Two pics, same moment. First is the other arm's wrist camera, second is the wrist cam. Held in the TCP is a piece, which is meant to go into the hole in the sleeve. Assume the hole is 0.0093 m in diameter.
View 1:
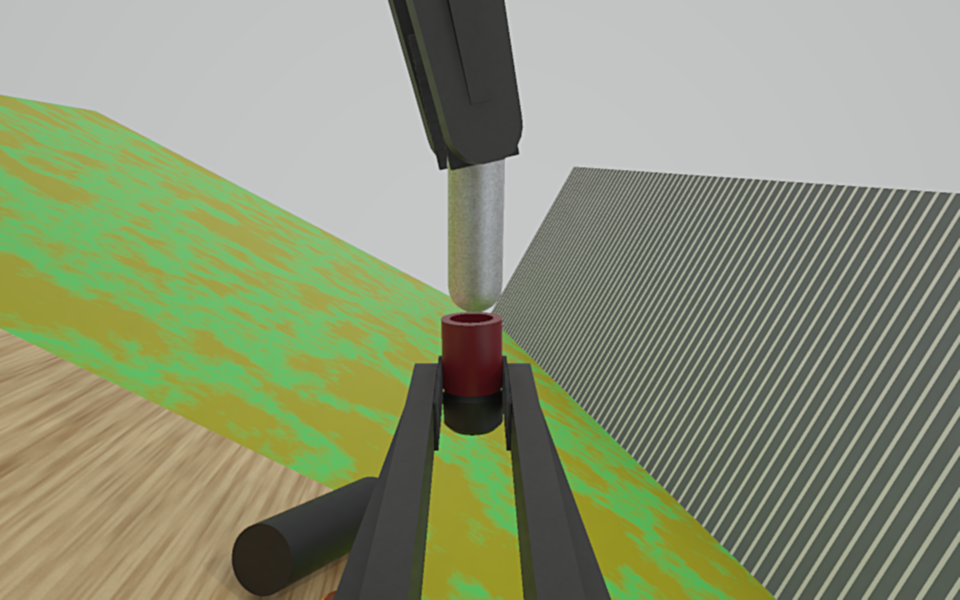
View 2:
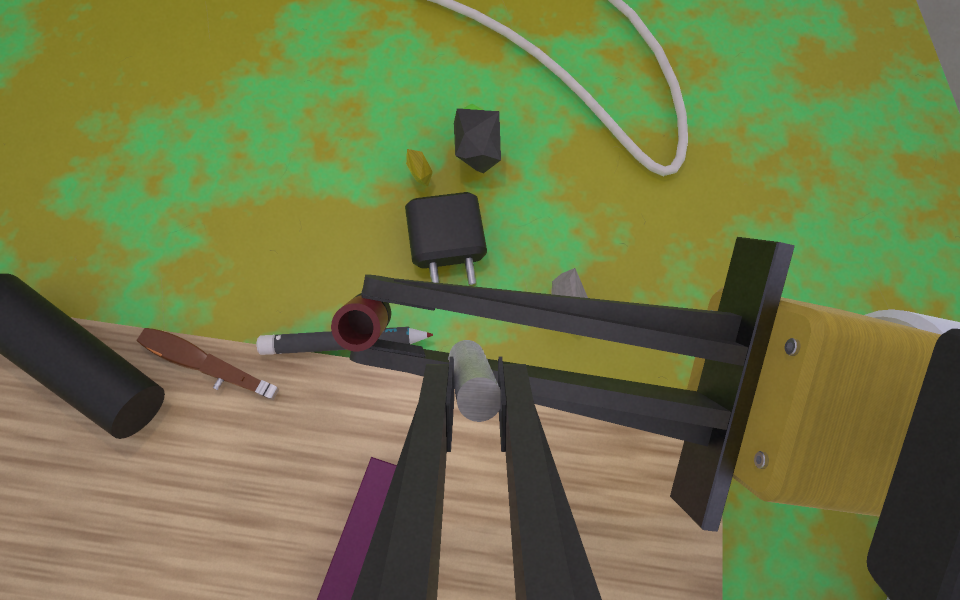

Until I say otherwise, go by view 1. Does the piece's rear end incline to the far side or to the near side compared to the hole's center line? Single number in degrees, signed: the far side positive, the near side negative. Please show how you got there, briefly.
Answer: If it were straight, the piece would be seen about 78° from end-on
It's seen about 73° from end-on
Its rear end leans 78 - 73 = 5° to the near side, so its tip points to the far side
Final answer: -5

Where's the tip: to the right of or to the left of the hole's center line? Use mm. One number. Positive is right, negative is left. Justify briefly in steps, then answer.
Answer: Tip at (474, 311), hole at (471, 318)
Gap along the axis ≈ 7.9 mm
Pushed straight in, it lands at (475, 357)
Its miss has a component of 3.4 px right
Scale that way ≈ 5.35 px/mm
Offset = 3.4 / 5.35 = 0.6 mm
Final answer: 0.6

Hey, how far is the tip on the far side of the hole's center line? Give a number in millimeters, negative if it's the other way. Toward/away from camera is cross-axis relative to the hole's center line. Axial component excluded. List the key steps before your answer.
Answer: View 1: tip at (474, 311), hole at (471, 318)
View 2: tip at (465, 353), hole at (355, 327)
Let g be the gap along the axis, d the offset away from view 1's camera, and s the offset to the right in view 1
s ≈ 0.6 mm
In view 1 it looks 1.1 mm out along the axis: 0.97 g + 0.22 d = 1.1
In view 2 it looks 24.4 mm across the axis (right is positive): -0.84 d - 0.54 s = 24.4
Solving: g = 7.8 mm, d = -29.4 mm
Final answer: -29.4

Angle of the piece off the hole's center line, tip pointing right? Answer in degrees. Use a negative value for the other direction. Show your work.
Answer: Tip at (474, 311)
20 mm back along its center line: (475, 187)
If it were straight, that would be at (472, 186)
The difference has a component of 3.0 px right
At about 6.44 px/mm, that's 3.0 / 6.44 = 0.5 mm
Its rear end leans asin(0.5 / 20) = 1° that way, so its tip points left
Final answer: -1
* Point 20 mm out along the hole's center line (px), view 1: (469, 222)
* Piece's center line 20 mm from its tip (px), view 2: (471, 374)
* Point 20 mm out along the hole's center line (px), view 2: (340, 343)
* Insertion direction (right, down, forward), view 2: [-0.01, -0.15, 0.99]
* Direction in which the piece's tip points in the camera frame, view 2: [-0.10, -0.14, 0.99]
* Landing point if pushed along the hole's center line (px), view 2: (465, 347)

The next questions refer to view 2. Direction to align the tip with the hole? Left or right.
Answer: Left

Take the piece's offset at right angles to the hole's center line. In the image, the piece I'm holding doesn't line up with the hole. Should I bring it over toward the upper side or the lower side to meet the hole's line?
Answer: upper

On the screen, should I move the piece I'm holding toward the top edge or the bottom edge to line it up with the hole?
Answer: top

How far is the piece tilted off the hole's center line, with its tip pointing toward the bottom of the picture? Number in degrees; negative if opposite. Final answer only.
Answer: 0
